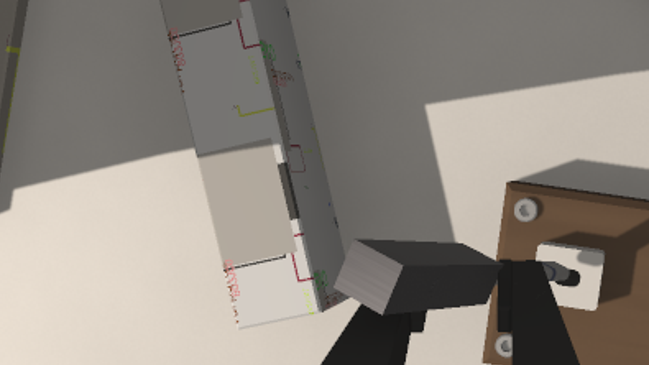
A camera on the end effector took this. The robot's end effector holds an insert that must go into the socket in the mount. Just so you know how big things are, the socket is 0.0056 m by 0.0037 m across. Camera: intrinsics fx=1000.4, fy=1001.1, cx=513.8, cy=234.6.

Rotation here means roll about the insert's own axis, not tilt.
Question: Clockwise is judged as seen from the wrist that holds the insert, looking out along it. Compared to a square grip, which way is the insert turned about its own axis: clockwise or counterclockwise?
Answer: clockwise

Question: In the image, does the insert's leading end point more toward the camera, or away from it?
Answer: away

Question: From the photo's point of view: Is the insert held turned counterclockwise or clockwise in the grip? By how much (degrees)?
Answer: 25.9 degrees clockwise
